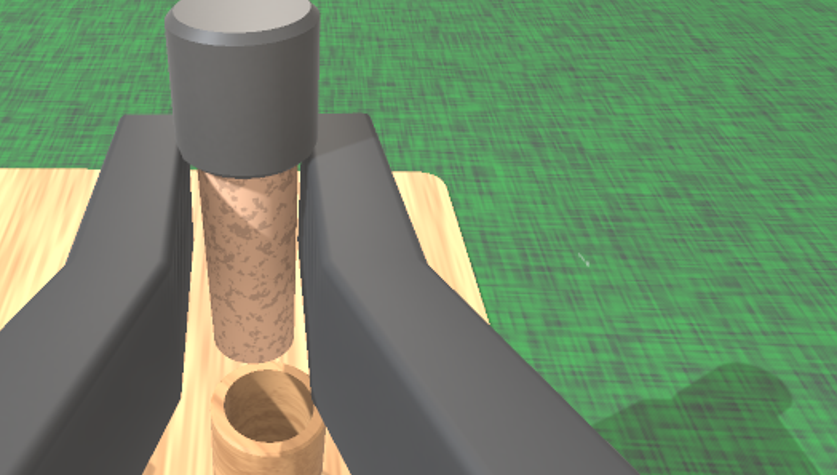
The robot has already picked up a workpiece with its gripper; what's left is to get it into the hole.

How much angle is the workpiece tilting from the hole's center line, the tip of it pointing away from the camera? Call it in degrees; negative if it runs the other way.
-4

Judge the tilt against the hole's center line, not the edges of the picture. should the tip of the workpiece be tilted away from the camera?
yes

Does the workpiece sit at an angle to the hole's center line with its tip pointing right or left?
right

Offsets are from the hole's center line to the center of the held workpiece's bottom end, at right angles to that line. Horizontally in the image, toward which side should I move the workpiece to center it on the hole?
The right.

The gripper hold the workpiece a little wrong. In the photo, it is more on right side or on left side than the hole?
Left side

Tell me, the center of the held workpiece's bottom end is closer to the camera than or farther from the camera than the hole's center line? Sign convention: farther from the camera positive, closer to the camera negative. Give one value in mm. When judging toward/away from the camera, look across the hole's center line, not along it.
2.3

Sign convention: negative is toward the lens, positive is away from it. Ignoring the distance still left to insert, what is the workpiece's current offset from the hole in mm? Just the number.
2.3
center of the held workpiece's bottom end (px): [254, 334]
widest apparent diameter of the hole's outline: 90 px
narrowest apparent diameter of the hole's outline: 72 px
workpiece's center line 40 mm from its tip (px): [243, 66]
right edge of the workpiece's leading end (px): [294, 334]
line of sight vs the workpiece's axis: 47°
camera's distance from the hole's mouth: 11.9 cm
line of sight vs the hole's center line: 39°
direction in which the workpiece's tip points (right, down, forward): [0.04, 0.85, 0.52]
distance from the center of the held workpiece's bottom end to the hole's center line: 3.2 mm
